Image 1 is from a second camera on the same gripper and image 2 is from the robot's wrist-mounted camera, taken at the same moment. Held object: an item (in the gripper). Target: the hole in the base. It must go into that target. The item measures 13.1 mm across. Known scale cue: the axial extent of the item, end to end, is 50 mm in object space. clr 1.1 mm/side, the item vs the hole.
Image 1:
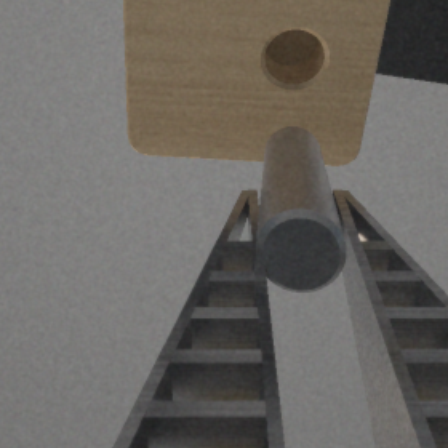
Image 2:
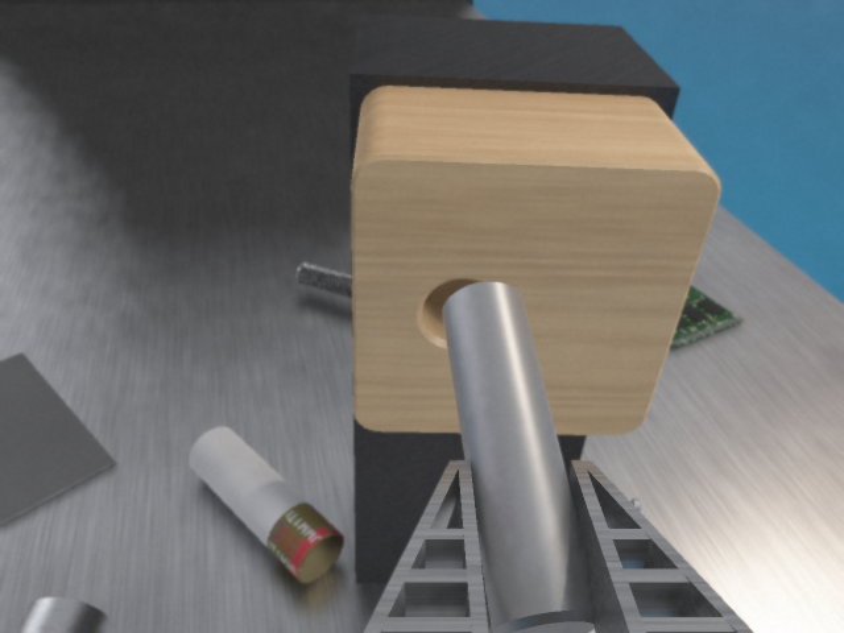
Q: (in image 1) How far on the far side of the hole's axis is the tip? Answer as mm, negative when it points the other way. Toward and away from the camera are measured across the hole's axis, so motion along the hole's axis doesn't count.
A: 15.0
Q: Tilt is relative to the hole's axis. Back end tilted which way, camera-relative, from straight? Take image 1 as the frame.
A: Toward the camera.
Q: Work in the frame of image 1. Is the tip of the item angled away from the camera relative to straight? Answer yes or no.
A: yes
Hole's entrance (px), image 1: (294, 59)
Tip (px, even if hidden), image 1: (292, 152)
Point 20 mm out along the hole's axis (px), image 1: (304, 96)
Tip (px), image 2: (481, 303)
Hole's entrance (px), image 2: (461, 315)
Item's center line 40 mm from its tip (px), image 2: (532, 553)
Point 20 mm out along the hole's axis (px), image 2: (469, 384)
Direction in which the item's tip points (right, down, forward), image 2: [-0.11, -0.80, 0.59]
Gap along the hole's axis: 18.2 mm
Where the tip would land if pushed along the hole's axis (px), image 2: (472, 245)
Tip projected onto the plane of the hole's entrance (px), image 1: (285, 113)
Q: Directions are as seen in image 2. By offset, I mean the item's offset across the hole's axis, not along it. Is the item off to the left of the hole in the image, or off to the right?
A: It's off to the right.
